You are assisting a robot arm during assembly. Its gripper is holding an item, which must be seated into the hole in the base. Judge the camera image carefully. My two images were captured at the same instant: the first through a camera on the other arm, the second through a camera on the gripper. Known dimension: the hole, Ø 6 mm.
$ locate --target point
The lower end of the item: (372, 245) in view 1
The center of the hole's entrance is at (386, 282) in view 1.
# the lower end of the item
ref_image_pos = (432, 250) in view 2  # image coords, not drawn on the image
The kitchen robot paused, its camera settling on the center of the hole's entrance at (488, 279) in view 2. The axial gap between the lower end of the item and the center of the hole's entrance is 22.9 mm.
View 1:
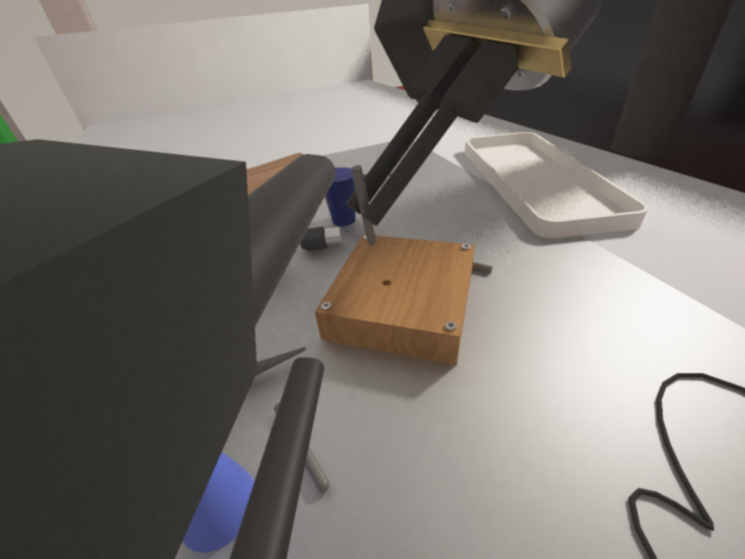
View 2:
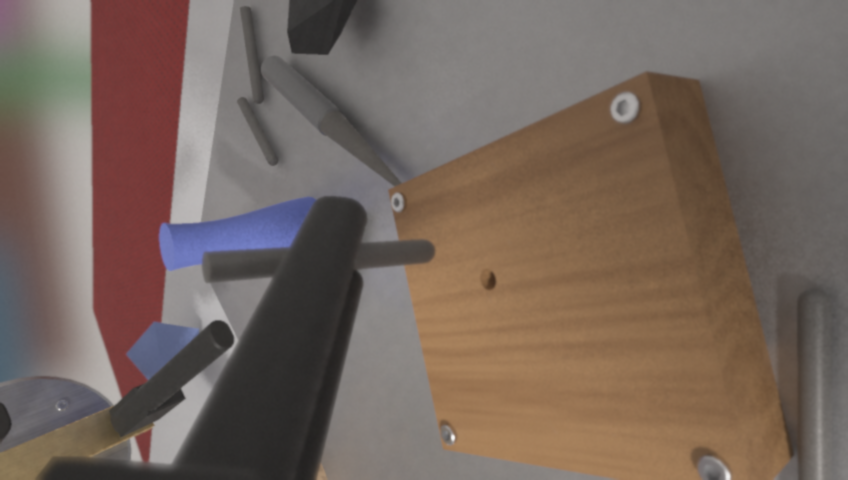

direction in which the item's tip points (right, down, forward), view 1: [0.17, 0.76, 0.62]

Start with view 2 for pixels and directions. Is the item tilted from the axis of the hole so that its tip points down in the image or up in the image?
down
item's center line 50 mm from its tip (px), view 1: (356, 168)
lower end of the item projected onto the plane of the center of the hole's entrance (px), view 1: (375, 274)
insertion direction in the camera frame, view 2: [0.76, -0.12, 0.64]
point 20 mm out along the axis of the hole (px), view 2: (432, 293)
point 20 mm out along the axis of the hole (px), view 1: (385, 257)
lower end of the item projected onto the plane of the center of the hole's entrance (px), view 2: (498, 239)

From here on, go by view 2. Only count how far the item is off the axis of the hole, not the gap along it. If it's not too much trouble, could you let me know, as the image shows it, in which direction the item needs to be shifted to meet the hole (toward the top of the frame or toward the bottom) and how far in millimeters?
Toward the bottom of the frame, 10.0 mm

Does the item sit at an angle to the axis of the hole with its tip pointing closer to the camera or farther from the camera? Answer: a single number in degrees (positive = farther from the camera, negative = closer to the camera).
-3

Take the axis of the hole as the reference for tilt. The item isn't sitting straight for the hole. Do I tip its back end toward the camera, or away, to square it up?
Toward
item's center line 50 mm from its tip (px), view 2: (211, 267)

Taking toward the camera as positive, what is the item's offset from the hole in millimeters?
6.9 mm

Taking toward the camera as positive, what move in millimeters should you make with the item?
-6.9 mm
